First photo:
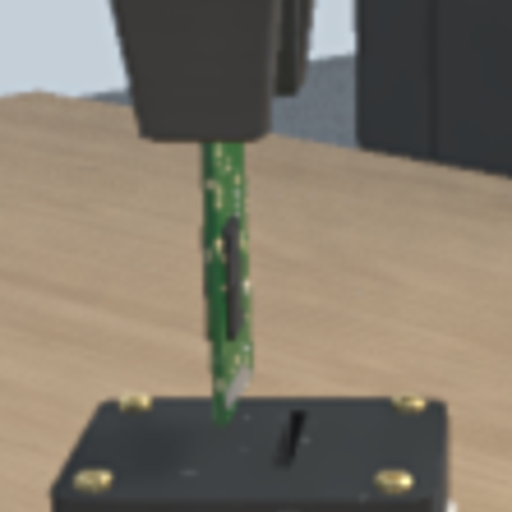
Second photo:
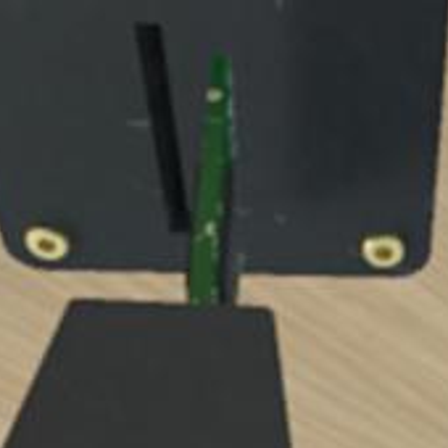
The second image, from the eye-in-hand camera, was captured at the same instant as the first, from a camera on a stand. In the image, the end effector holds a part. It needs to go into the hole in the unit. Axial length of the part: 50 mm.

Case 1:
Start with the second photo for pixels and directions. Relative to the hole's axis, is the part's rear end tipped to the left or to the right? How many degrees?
0°
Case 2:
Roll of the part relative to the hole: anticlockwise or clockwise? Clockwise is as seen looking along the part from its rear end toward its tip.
clockwise
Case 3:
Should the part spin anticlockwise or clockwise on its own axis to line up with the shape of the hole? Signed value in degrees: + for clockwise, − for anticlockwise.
-2
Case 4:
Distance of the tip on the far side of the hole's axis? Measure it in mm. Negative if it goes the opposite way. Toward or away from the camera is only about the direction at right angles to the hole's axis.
-3.0
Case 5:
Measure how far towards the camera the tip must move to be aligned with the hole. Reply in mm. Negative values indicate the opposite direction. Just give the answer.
-3.0
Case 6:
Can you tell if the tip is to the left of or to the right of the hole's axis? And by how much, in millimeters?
6.6 mm right
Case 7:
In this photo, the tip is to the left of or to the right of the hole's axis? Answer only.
right
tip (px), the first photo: [234, 400]
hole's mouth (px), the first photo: [290, 437]
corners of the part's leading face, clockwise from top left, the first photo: [242, 374], [253, 374], [226, 427], [213, 427]
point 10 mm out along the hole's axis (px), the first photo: [287, 362]
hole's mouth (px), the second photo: [165, 137]
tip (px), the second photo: [228, 164]
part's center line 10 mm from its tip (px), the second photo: [222, 239]
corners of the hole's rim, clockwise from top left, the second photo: [133, 22], [160, 23], [192, 233], [169, 233]
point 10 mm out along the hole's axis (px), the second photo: [156, 208]
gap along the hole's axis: 5.5 mm
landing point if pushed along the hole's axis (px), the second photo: [232, 125]
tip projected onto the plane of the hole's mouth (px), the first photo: [236, 441]
